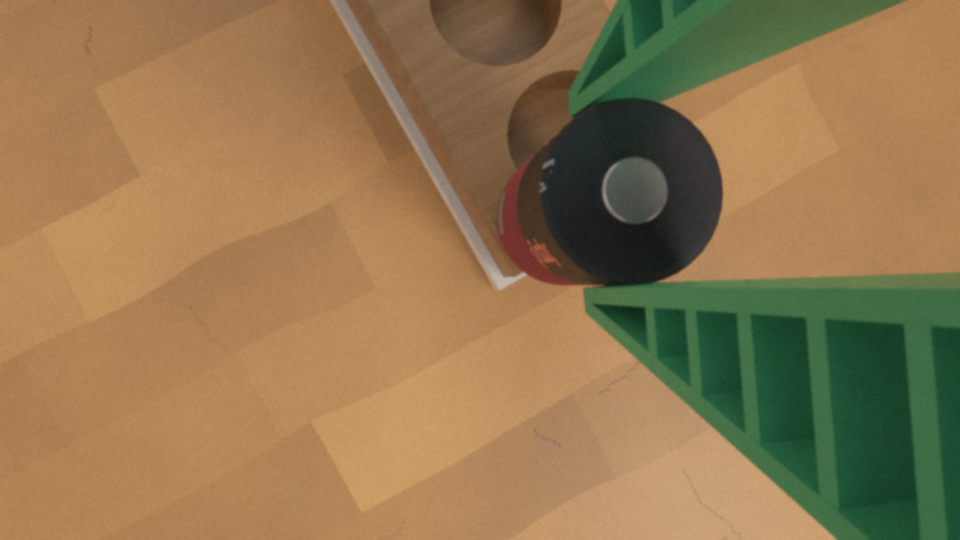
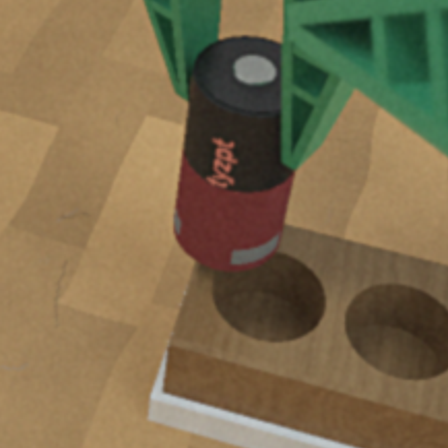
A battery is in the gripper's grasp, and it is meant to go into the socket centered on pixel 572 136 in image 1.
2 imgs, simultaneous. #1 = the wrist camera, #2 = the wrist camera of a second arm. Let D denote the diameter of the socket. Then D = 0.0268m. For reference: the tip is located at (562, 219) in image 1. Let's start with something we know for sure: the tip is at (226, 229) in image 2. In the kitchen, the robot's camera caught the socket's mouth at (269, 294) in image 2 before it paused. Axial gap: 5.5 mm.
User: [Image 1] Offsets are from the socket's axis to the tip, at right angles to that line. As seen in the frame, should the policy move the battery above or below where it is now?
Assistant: Above
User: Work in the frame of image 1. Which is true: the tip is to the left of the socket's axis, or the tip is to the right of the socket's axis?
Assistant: Left
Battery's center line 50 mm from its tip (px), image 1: (633, 191)
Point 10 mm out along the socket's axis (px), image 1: (583, 127)
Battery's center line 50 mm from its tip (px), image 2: (253, 73)
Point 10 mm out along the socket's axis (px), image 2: (274, 266)
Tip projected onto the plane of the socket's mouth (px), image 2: (224, 244)
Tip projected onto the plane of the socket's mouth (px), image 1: (557, 221)
